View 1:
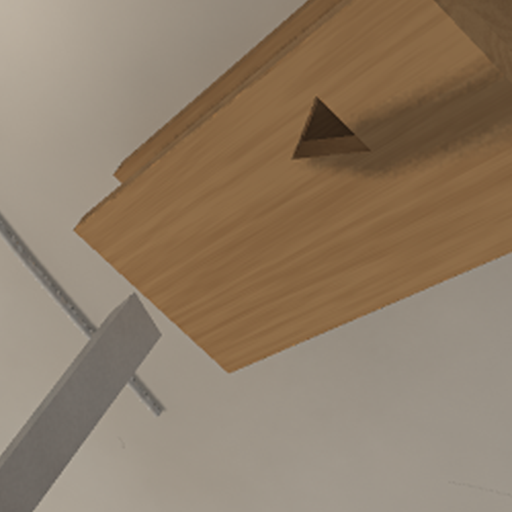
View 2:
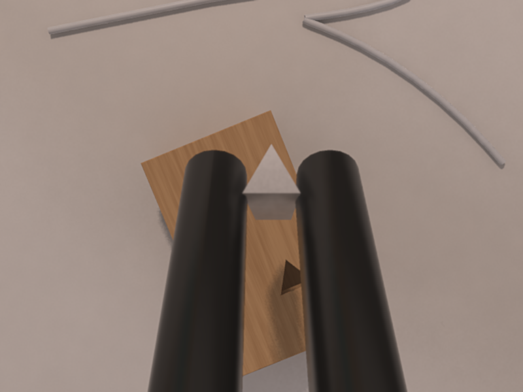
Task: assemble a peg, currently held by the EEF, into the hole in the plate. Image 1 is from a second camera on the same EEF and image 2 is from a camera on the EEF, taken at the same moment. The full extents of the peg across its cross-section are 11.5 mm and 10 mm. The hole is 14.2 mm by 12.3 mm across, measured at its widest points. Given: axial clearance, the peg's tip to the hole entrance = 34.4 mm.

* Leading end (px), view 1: (135, 313)
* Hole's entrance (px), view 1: (325, 136)
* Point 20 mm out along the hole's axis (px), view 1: (290, 202)
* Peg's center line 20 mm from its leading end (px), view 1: (78, 388)
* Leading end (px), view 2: (273, 209)
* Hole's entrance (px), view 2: (293, 279)
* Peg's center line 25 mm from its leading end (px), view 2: (272, 201)
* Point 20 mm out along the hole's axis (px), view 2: (297, 290)
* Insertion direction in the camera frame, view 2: [-0.01, -0.06, 1.00]
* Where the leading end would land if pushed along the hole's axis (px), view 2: (270, 202)
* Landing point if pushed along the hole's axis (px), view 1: (201, 205)
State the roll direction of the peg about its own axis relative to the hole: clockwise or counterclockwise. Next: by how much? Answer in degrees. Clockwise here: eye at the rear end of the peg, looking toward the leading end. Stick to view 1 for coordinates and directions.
22 degrees clockwise
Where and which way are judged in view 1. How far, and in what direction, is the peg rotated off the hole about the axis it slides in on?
22 degrees clockwise
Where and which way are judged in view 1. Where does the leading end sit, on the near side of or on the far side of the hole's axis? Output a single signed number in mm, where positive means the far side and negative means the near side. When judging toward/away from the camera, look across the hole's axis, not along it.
28.0
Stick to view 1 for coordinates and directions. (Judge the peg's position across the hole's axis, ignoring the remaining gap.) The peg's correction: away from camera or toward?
Toward the camera.
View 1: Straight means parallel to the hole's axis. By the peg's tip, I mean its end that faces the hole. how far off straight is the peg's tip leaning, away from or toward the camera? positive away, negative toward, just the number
-9°
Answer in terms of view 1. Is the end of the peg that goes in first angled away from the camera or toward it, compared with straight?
toward
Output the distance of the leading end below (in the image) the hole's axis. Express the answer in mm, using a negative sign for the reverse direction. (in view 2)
-29.9
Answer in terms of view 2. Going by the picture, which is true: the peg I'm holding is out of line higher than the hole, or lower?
higher
